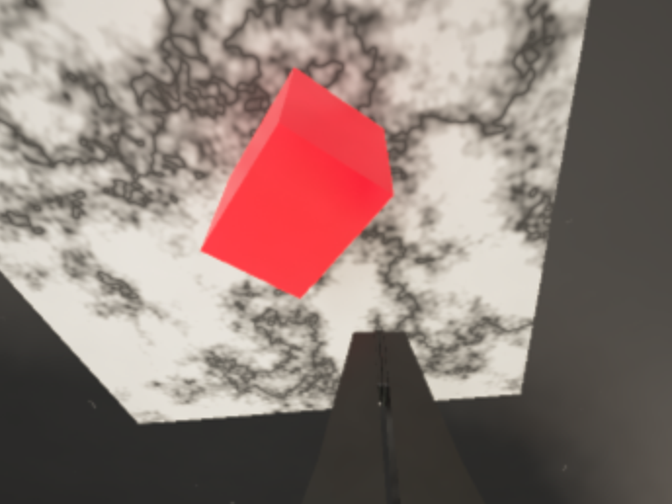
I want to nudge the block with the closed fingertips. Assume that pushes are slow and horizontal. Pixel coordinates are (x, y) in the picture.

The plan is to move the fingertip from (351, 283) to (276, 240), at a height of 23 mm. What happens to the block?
It slides, and turns clockwise by about 25° (seen from above).
